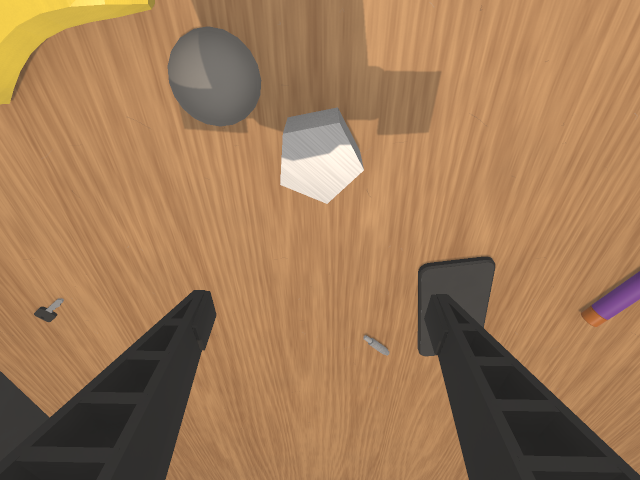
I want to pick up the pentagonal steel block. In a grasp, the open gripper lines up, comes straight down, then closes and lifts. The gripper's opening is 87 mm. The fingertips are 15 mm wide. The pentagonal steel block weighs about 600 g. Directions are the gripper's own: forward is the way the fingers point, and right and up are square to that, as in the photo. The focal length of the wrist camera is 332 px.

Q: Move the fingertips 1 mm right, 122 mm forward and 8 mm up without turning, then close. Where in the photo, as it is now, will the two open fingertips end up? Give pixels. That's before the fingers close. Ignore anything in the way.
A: [260, 161] and [387, 163]

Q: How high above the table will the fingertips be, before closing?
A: 29 mm

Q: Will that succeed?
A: Yes
